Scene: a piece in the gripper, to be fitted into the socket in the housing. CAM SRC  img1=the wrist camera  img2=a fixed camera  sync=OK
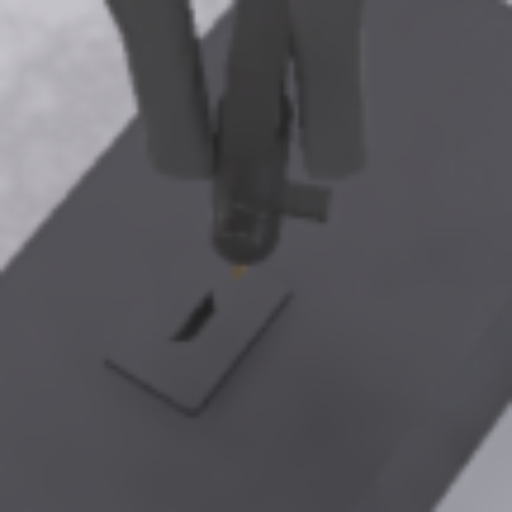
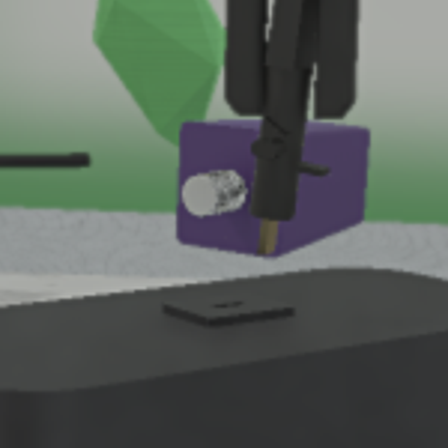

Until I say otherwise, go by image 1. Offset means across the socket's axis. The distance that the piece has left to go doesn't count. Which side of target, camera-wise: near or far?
Far.
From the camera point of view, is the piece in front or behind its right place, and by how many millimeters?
Behind, 2 mm
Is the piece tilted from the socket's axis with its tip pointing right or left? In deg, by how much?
left, 5°
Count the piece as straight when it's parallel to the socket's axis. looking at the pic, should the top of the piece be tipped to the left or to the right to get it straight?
left
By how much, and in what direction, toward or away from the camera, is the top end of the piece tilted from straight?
4° toward the camera
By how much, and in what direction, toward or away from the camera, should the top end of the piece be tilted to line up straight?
4° away from the camera
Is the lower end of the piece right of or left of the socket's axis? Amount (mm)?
right, 5 mm
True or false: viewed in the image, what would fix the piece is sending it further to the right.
False
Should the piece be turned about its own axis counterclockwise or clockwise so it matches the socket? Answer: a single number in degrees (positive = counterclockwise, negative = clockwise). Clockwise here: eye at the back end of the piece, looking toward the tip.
-26
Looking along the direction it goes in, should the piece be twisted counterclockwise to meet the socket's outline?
No.
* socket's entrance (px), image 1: (197, 320)
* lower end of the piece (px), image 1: (242, 258)
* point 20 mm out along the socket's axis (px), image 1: (180, 202)
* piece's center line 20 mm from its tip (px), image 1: (252, 144)
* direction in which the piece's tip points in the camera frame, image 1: [-0.13, 0.37, 0.92]
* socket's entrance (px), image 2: (229, 304)
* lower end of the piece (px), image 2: (267, 252)
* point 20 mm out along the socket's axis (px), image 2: (236, 153)
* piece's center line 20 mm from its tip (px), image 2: (286, 101)
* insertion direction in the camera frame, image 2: [-0.05, 0.95, 0.32]
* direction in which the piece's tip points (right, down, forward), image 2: [-0.12, 0.91, 0.40]
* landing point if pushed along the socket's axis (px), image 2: (264, 304)
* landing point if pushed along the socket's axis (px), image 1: (245, 297)
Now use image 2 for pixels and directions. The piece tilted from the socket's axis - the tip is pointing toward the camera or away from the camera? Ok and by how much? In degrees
away, 5°
